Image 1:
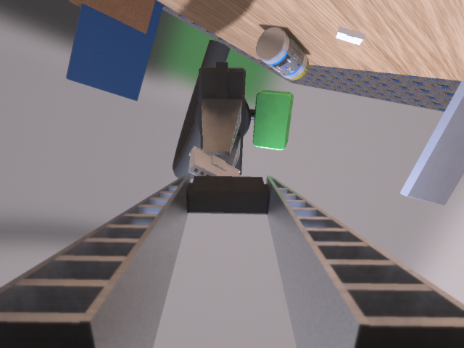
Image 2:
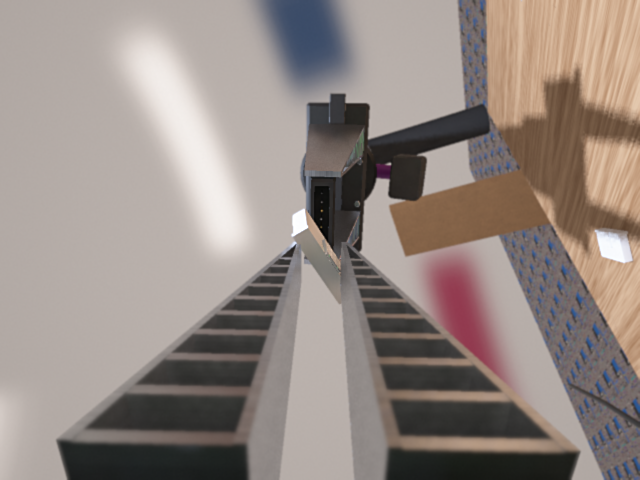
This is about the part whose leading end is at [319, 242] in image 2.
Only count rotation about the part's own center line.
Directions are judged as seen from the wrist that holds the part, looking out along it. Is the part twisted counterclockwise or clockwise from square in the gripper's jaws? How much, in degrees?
counterclockwise, 31°

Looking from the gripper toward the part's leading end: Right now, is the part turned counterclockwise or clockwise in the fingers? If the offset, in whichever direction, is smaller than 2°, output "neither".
counterclockwise

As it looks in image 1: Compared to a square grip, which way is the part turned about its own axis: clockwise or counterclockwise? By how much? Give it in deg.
clockwise, 31°

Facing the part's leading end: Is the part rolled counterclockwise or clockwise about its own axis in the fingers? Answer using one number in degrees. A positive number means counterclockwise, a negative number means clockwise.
-31
